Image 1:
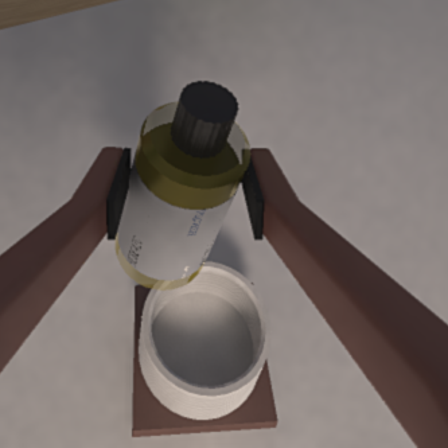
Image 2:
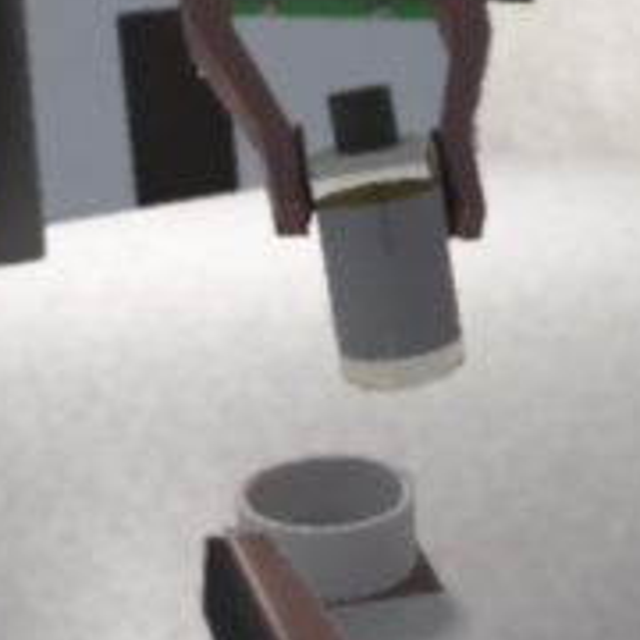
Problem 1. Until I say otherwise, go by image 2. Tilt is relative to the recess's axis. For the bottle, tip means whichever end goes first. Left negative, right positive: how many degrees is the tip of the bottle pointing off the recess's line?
6°
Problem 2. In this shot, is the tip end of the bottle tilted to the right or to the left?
It's tilted to the right.
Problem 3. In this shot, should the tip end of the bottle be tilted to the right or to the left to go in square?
It should be tilted to the left.
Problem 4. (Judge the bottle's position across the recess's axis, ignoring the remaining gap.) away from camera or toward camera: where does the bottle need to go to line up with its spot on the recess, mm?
away from camera, 4 mm
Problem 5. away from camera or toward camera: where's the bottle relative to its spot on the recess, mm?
toward camera, 4 mm
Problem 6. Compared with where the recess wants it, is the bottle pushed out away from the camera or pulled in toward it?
Pulled in
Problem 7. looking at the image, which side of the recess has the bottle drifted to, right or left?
right
